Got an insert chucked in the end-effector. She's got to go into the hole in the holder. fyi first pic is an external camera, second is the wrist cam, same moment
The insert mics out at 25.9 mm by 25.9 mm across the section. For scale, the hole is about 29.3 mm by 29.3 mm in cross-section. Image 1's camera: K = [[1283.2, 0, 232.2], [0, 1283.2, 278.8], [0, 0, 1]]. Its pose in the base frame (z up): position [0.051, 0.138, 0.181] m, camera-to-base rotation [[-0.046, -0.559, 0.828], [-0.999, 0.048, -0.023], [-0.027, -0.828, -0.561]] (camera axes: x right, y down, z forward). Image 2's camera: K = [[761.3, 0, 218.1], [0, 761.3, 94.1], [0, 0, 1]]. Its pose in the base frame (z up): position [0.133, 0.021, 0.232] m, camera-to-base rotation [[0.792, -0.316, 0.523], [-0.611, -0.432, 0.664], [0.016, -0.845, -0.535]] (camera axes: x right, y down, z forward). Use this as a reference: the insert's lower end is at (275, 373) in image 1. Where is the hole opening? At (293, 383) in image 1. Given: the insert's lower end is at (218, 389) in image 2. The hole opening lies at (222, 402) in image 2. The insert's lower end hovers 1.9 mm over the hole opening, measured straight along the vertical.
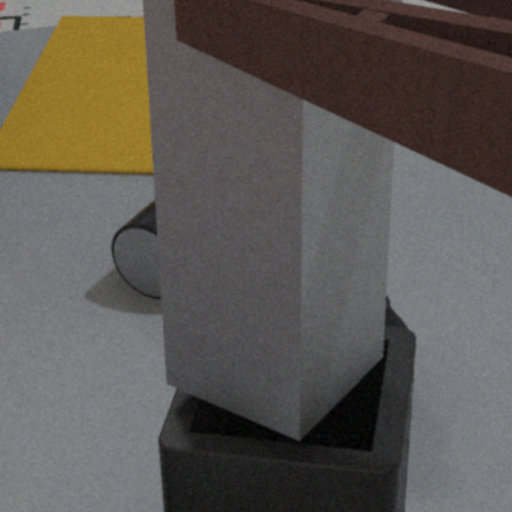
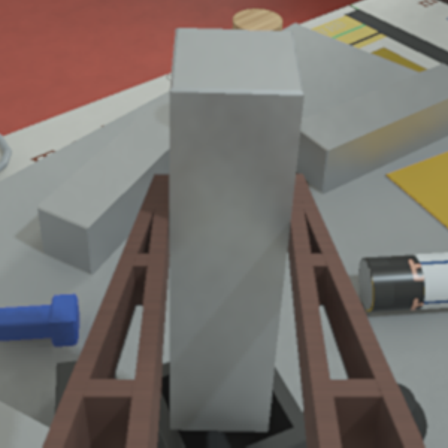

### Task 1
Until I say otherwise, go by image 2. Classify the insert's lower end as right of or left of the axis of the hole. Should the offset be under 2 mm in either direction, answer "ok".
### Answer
ok
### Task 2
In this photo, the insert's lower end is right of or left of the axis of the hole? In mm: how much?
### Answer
1.3 mm left
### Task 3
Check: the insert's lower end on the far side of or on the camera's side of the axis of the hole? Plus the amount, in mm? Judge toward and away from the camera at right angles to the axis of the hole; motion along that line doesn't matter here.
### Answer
2.7 mm to the far side
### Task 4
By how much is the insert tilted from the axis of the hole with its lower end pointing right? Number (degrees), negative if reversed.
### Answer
-1
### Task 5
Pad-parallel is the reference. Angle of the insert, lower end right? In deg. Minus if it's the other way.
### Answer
-2
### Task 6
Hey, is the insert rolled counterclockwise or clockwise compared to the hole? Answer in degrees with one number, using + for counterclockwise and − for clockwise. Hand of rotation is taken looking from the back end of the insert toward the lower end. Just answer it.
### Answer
-24
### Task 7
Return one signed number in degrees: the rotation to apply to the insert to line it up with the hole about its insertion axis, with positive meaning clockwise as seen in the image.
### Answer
-24
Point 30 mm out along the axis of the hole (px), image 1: (293, 231)
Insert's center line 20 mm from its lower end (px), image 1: (275, 272)
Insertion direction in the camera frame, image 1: [0.03, 0.83, 0.56]
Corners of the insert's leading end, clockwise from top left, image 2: (176, 352), (260, 354), (265, 430), (172, 428)
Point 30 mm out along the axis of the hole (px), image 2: (225, 329)
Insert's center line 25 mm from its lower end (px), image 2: (221, 328)
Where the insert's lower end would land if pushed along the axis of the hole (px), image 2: (218, 394)
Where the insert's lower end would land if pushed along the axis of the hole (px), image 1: (275, 382)
